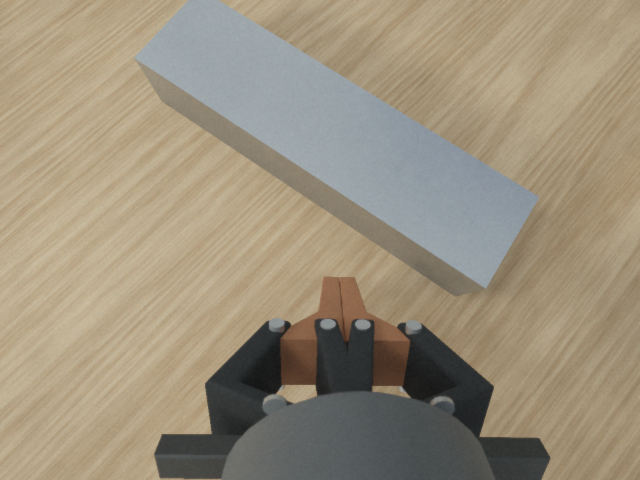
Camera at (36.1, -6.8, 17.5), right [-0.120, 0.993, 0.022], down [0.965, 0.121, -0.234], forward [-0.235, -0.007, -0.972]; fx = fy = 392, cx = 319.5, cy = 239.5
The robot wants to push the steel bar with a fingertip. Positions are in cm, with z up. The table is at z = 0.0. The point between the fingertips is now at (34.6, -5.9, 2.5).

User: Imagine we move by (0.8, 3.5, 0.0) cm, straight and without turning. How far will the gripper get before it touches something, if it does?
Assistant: All the way
